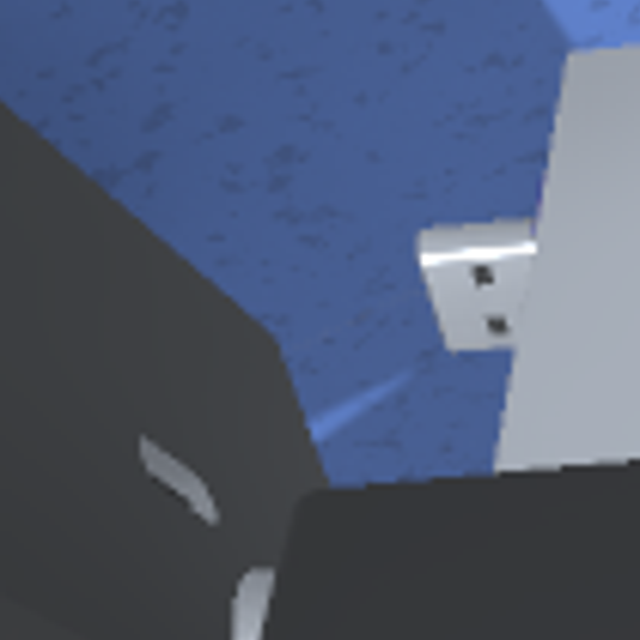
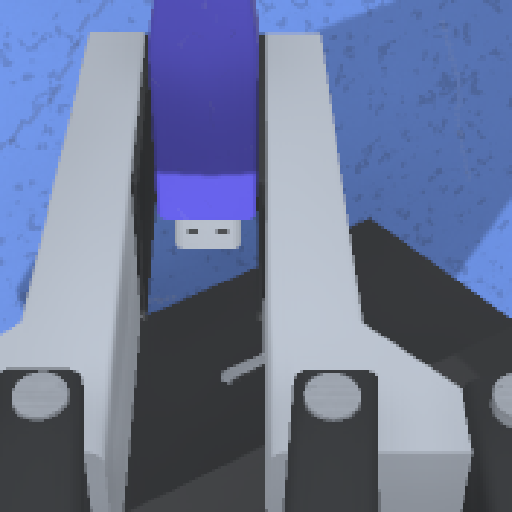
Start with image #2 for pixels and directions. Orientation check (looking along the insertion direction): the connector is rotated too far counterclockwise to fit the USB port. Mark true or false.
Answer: False

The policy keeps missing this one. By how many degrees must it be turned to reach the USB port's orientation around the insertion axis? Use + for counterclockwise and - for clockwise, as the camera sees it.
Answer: 26°

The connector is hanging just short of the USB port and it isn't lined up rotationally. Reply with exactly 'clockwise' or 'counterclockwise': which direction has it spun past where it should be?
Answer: clockwise

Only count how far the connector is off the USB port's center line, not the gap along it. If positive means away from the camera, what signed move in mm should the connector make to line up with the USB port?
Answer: -3 mm

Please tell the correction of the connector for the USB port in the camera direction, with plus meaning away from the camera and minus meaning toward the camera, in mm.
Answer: -3 mm

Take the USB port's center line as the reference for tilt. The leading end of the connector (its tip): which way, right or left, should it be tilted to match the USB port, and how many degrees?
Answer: Right, 10°

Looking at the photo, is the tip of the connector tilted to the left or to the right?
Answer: To the left.

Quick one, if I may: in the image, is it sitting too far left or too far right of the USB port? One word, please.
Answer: left

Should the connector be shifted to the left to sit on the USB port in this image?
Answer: No

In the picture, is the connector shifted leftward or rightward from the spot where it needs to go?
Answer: It's shifted leftward.

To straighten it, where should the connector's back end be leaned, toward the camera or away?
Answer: It should be leaned away from the camera.

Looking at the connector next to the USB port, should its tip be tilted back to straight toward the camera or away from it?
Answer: Its tip should be tilted back toward the camera.
